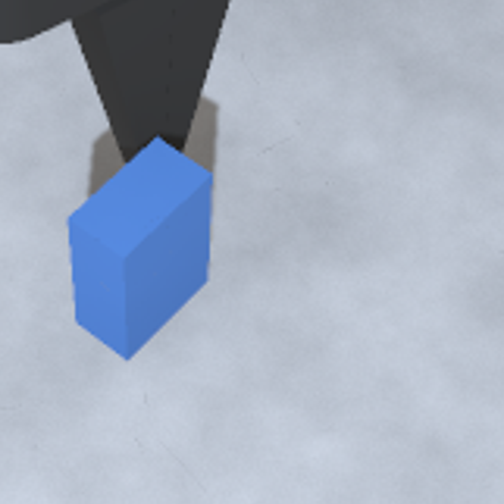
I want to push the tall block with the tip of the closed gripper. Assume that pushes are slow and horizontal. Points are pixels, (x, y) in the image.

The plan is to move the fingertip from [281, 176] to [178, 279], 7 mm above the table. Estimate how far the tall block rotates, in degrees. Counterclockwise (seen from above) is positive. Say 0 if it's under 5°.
-16
